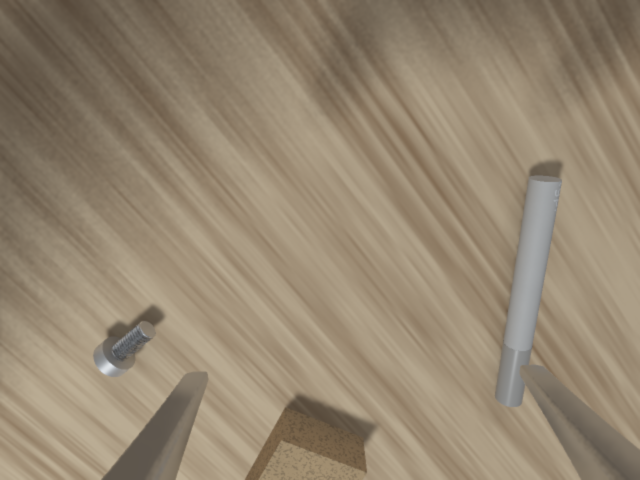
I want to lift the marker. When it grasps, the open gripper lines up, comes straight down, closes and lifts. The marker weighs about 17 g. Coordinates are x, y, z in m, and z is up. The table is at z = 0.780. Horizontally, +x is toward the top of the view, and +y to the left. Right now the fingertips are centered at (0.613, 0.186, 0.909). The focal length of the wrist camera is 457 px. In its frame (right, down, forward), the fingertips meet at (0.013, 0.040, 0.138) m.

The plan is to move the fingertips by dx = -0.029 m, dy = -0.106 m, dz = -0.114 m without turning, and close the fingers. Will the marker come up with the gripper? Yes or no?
No
